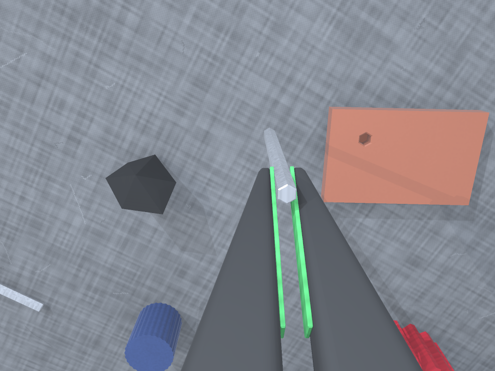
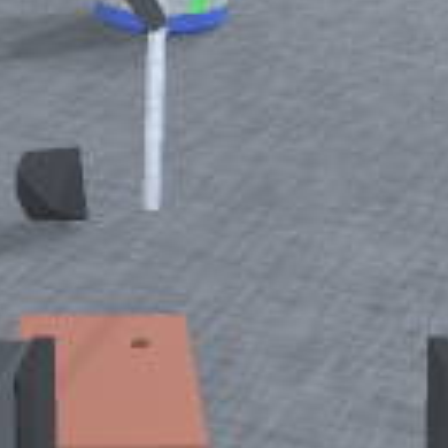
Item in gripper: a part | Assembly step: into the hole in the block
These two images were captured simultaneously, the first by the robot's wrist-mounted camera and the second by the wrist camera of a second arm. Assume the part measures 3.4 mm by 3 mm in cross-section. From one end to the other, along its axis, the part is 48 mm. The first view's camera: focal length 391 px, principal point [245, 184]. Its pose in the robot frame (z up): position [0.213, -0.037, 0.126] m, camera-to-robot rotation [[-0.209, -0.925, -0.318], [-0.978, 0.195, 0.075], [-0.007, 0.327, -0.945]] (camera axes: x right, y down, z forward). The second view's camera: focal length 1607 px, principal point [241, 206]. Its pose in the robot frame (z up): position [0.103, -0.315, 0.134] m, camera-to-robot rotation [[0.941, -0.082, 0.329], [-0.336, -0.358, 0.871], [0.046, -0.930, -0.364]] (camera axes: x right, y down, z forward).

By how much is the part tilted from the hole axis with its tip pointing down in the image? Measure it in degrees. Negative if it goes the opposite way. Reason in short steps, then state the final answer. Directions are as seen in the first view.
Tip at [269, 133]
30 mm back along its center line: [278, 163]
If it were straight, that would be at [276, 163]
The difference has a component of 0.0 px up in the image
At about 4.7 px/mm, that's 0.0 / 4.7 = 0.0 mm
Its tail end leans asin(0.0 / 30) = 0° that way
=> 0
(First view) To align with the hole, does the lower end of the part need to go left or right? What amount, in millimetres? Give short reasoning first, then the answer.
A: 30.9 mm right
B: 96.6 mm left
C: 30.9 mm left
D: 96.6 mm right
Tip at [269, 133], hole at [365, 139]
Gap along the axis ≈ 13.5 mm
Pushed straight in, it lands at [267, 124]
Its miss has a component of 99.4 px left
Scale that way ≈ 3.22 px/mm
Offset = 99.4 / 3.22 = 30.9 mm
=> A
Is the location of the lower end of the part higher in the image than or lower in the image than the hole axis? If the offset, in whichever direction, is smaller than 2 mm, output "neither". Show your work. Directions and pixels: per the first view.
Tip at [269, 133], hole at [365, 139]
Gap along the axis ≈ 13.5 mm
Pushed straight in, it lands at [267, 124]
Its miss has a component of 14.7 px up in the image
Scale that way ≈ 3.18 px/mm
Offset = 14.7 / 3.18 = 4.6 mm
=> higher
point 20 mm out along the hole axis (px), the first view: [386, 155]
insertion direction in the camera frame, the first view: [0.01, -0.33, 0.95]
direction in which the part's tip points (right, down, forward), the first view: [0.00, -0.33, 0.95]
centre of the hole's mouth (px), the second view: [138, 342]
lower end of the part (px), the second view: [151, 208]
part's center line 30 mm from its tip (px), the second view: [156, 60]
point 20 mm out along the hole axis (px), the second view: [141, 239]
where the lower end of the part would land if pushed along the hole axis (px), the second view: [150, 272]
